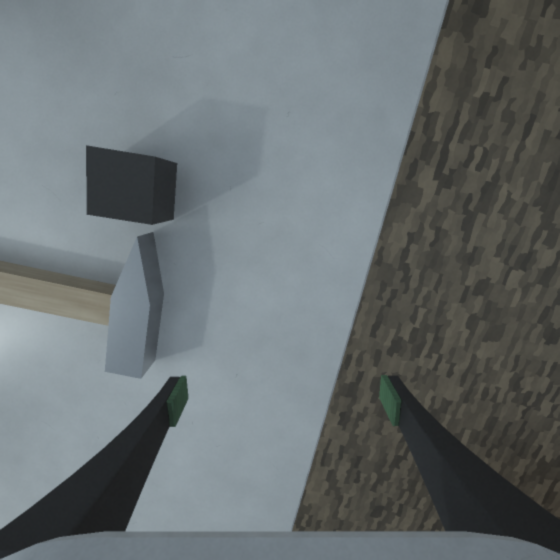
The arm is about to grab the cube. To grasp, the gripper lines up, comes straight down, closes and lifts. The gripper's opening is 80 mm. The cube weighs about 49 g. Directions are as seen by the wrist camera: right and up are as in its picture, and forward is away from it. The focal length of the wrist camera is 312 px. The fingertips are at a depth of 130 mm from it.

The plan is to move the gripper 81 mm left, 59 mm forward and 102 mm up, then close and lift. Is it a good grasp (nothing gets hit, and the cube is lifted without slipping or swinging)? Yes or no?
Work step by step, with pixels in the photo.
Open fingertips: [83, 185] and [214, 184]
Their height above the table: 24 mm
Way in: clear.
The fingers overlap it by 14 mm from their tips.
Width at the pads: 38 mm
Once gripped, the pads press on it about 5° from head-on.
Weight: about 49 g
Center of mass: [135, 187], 1 mm horizontally from the middle of where it's gripped
The pads can hold that.
Answer: Yes

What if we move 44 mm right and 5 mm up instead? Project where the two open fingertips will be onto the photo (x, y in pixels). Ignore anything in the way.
[292, 373] and [485, 373]

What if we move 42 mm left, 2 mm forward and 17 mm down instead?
[89, 425] and [278, 425]

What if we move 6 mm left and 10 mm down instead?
[173, 410] and [365, 410]

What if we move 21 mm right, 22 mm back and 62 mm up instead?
[228, 230] and [459, 228]

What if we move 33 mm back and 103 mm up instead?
[157, 93] and [413, 90]

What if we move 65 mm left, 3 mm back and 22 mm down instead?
[25, 444] and [221, 443]
